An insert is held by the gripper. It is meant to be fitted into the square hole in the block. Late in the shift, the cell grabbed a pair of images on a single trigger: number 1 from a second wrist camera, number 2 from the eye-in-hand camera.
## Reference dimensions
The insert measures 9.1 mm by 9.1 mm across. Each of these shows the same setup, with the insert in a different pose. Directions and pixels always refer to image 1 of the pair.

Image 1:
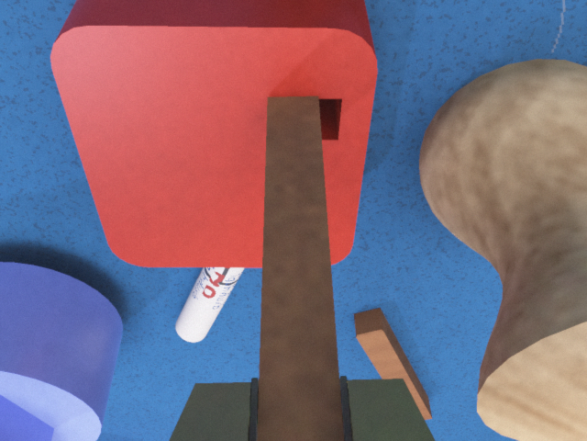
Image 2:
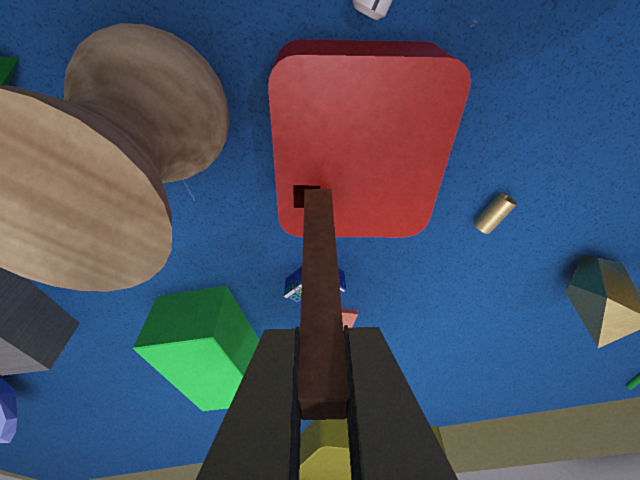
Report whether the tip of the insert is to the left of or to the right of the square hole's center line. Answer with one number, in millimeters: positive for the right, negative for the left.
-4
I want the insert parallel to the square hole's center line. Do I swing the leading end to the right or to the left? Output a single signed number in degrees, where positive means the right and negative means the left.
0.0
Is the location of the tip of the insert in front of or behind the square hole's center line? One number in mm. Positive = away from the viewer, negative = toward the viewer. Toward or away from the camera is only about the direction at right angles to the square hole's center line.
-1
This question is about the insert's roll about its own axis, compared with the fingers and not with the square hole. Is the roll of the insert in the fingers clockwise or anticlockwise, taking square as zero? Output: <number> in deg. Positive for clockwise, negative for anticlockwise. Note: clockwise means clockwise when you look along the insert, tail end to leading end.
0.0
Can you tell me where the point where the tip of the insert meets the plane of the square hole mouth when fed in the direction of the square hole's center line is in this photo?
[293, 115]
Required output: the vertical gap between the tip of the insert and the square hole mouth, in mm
0

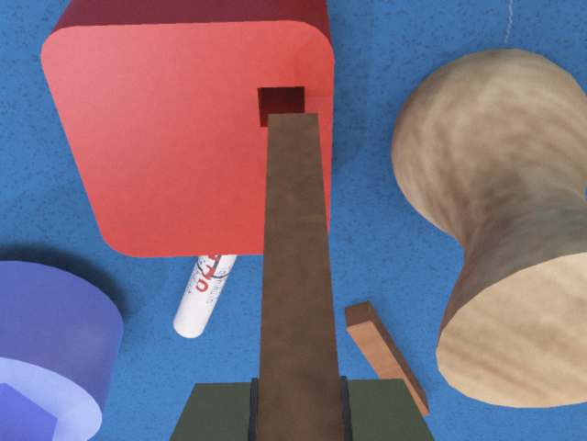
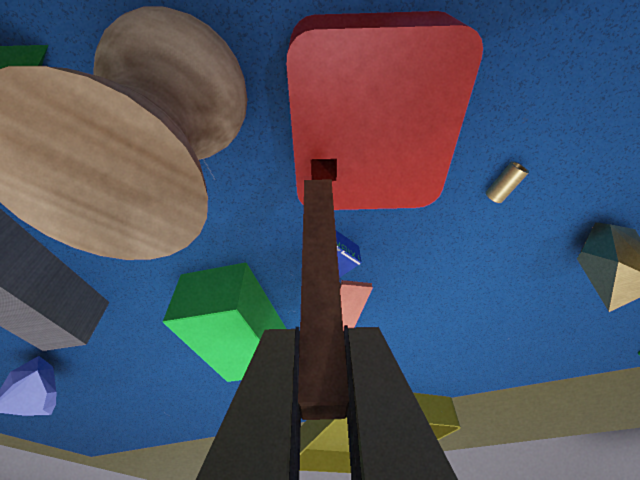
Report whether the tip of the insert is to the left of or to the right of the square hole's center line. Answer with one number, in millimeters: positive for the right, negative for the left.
2
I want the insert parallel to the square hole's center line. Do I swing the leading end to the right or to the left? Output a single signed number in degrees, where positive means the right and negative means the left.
-0.1
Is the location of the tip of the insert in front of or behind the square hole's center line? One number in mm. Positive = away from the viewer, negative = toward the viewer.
-1
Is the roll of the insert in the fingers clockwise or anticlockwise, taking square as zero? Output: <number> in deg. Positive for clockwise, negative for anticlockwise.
0.0
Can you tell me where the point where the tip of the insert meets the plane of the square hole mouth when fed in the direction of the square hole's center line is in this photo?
[292, 102]
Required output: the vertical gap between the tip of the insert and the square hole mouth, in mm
11

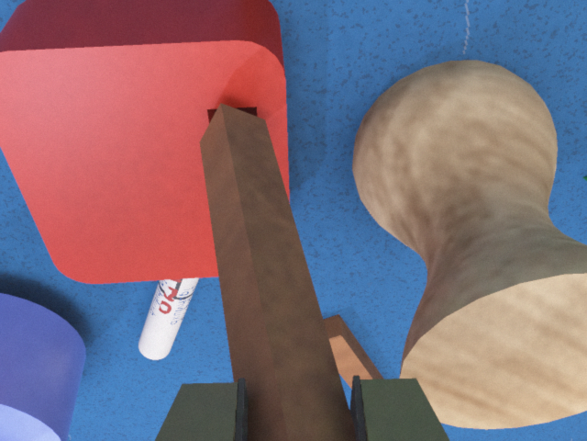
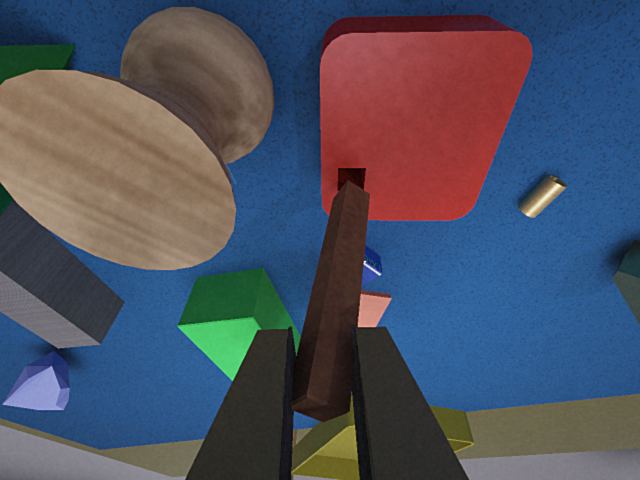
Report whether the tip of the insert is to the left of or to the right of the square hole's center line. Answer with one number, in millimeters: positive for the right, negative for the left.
0
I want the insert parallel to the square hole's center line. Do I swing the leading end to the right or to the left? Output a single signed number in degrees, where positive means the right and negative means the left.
7.8
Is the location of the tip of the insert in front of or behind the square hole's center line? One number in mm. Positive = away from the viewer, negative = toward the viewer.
-3
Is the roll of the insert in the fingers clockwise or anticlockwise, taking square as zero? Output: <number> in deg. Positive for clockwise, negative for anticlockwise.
31.5
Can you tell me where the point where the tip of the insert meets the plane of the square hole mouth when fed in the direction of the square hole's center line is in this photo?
[232, 114]
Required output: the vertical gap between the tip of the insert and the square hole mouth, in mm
5

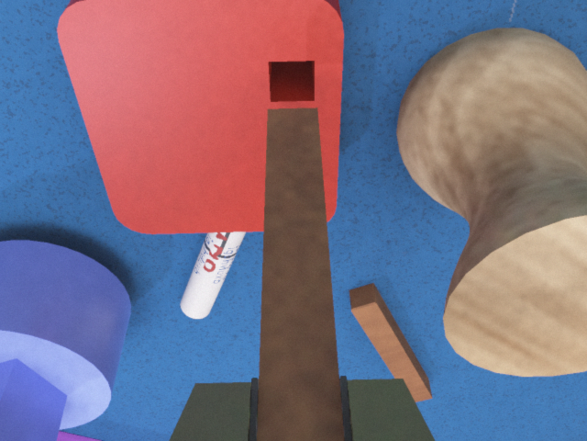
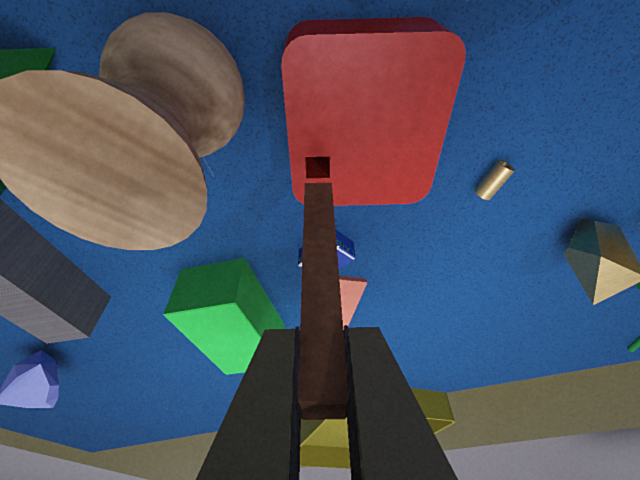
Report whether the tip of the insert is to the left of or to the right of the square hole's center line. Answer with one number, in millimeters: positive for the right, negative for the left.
0
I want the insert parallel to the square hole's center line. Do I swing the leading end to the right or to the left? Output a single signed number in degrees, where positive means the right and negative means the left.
0.0
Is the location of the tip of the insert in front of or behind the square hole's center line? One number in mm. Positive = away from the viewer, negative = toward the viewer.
0
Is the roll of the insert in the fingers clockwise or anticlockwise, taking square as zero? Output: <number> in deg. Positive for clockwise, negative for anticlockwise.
0.0
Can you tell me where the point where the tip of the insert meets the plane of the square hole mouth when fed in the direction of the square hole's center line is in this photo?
[291, 81]
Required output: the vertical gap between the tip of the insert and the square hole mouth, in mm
17
